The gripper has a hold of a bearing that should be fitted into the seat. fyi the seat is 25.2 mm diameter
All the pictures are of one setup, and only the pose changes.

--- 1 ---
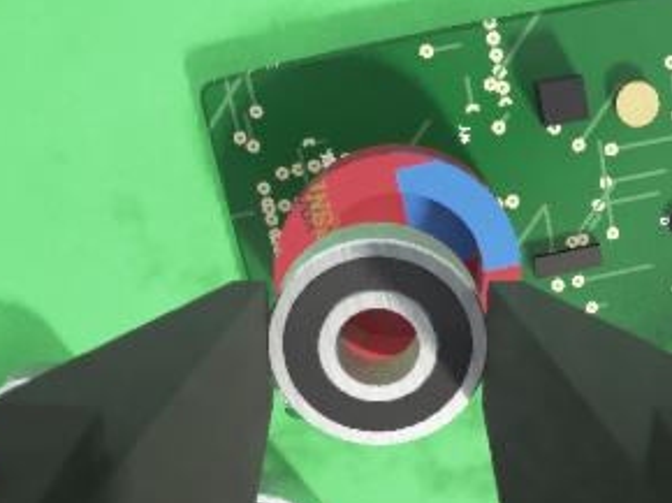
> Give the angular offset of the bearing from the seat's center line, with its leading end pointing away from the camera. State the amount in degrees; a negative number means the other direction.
1

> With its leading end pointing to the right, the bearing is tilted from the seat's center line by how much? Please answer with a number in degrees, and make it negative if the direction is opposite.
1

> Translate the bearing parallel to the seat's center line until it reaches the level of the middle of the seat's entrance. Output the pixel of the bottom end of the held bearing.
[378, 259]

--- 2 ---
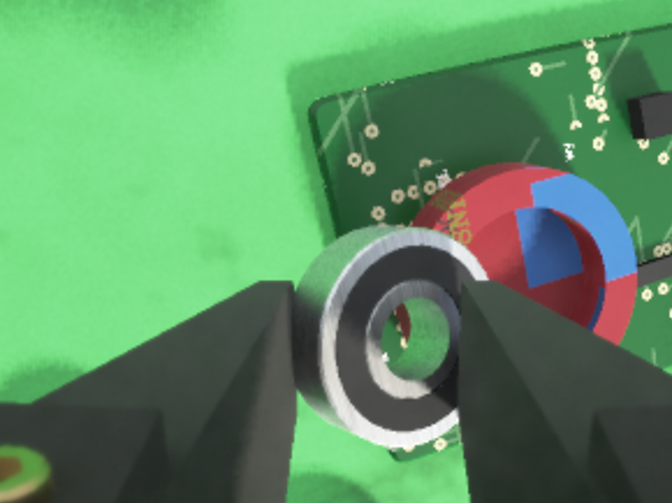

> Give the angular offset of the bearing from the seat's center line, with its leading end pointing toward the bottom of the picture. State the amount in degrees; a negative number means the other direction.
6

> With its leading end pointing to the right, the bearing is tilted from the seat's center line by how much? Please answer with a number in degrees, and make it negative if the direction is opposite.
-19

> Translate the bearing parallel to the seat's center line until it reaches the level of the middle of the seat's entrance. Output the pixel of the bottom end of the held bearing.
[348, 297]
